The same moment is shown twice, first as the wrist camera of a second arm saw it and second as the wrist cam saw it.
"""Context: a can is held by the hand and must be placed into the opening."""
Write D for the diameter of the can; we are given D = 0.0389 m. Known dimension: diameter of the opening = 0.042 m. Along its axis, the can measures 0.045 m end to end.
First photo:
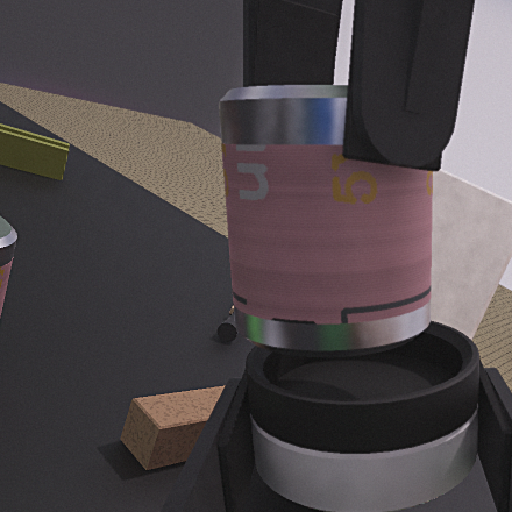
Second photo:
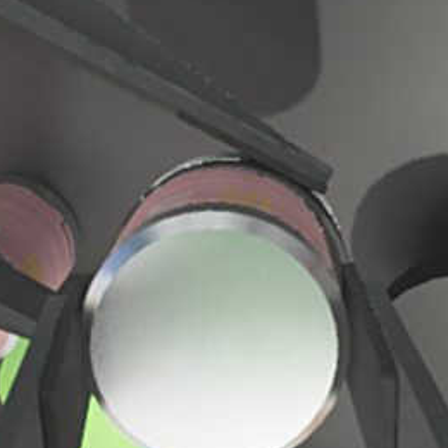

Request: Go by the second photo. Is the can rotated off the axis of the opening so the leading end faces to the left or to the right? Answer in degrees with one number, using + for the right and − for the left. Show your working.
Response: Leading end at [224, 263]
30 mm back along its center line: [218, 314]
If it were straight, that would be at [213, 307]
The difference has a component of 4.5 px to the right
At about 6.34 px/mm, that's 4.5 / 6.34 = 0.7 mm
Its rear end leans asin(0.7 / 30) = 1° that way, so its leading end points to the left
So: -1

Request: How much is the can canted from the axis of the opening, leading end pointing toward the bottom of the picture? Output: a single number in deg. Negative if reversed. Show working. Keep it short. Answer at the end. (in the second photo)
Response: Leading end at [224, 263]
30 mm back along its center line: [218, 314]
If it were straight, that would be at [213, 307]
The difference has a component of 6.7 px toward the bottom of the picture
At about 6.18 px/mm, that's 6.7 / 6.18 = 1.1 mm
Its rear end leans asin(1.1 / 30) = 2° that way, so its leading end points toward the top of the picture
So: -2

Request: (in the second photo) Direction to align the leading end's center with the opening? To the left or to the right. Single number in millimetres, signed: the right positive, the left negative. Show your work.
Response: Leading end at [224, 263], opening at [227, 288]
Gap along the axis ≈ 6.4 mm
Pushed straight in, it lands at [226, 256]
Its miss has a component of 0.9 px to the left
Scale that way ≈ 5.09 px/mm
Offset = 0.9 / 5.09 = 0.2 mm
So: 0.2

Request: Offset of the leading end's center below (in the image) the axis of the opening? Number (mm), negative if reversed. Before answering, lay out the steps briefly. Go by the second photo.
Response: Leading end at [224, 263], opening at [227, 288]
Gap along the axis ≈ 6.4 mm
Pushed straight in, it lands at [226, 256]
Its miss has a component of 32.4 px toward the top of the picture
Scale that way ≈ 4.98 px/mm
Offset = 32.4 / 4.98 = 6.5 mm
So: -6.5
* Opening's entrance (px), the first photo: [362, 350]
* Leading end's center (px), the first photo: [334, 327]
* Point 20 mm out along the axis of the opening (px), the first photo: [359, 258]
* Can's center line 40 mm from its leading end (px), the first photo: [328, 121]
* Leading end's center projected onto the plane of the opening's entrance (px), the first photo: [335, 357]

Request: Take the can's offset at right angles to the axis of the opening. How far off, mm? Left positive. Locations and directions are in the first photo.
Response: 5.7 mm

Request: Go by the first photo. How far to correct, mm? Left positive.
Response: -5.7 mm

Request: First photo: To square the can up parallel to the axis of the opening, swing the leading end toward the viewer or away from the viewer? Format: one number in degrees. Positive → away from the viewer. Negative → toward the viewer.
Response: 2
